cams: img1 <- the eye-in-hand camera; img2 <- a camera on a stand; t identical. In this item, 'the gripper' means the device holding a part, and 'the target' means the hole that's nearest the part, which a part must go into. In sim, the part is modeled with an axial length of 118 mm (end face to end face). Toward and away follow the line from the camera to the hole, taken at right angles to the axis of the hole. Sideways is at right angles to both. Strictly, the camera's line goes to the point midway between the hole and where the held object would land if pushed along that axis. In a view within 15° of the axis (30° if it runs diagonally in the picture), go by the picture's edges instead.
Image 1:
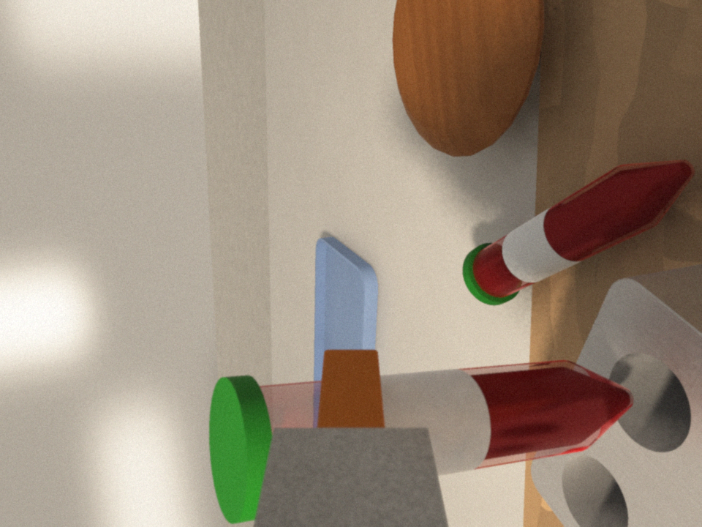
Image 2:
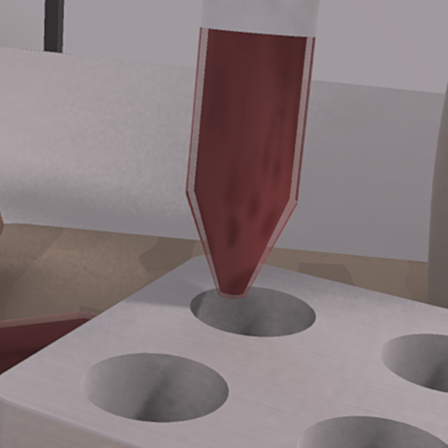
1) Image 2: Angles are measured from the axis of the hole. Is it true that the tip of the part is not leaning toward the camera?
No
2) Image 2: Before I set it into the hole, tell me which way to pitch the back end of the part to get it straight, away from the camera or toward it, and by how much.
Toward the camera by 8°
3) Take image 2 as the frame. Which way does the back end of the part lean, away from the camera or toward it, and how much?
Away from the camera, 8 degrees.
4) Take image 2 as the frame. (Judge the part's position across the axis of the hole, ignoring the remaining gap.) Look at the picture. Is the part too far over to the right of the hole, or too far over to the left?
left
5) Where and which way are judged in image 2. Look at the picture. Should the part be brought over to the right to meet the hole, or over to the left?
right
